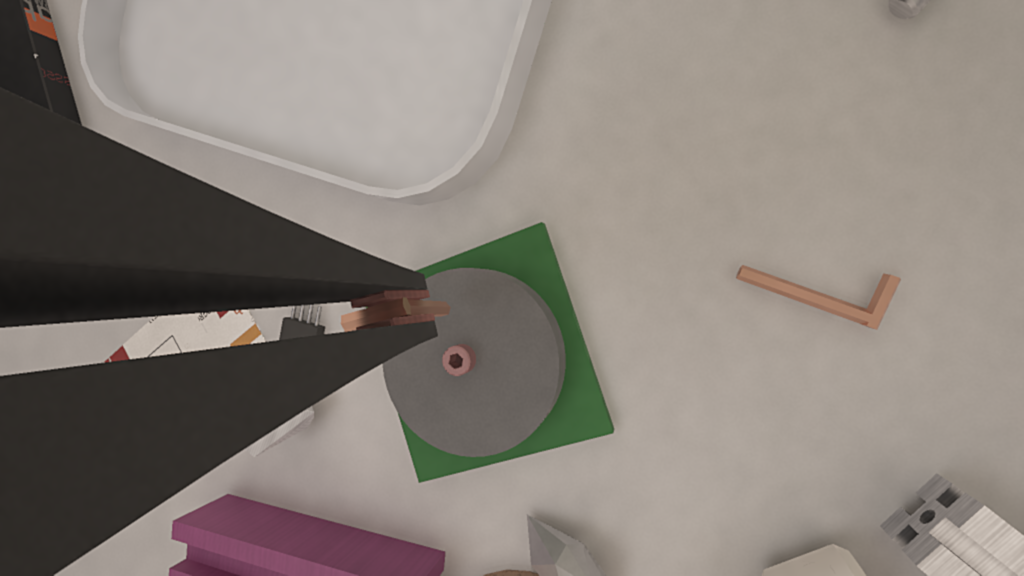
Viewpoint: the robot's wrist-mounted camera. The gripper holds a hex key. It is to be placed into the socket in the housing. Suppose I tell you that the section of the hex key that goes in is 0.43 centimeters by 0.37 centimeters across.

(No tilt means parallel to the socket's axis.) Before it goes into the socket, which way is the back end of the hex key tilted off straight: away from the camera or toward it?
The back end is tilted 8° toward the camera.

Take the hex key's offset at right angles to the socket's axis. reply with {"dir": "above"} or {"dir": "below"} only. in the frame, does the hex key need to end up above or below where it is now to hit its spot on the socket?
{"dir": "below"}

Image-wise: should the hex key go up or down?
Down

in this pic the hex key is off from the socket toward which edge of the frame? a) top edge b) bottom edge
a
